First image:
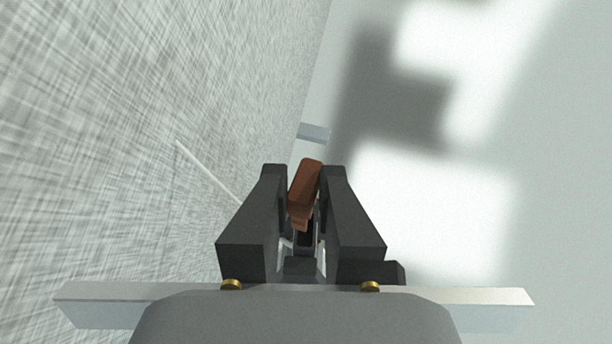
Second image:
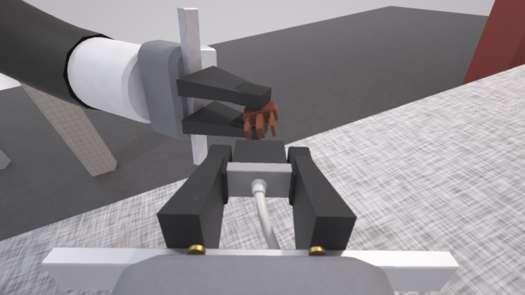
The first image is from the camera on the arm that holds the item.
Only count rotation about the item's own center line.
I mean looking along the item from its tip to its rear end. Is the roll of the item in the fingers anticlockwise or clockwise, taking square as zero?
anticlockwise

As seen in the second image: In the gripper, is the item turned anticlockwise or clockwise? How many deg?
anticlockwise, 17.1°

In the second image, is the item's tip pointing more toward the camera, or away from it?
toward

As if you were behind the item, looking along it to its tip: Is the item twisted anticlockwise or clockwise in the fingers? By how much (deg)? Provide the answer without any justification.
clockwise, 17.1°

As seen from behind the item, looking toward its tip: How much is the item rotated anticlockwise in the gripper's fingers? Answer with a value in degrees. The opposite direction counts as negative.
-17.1
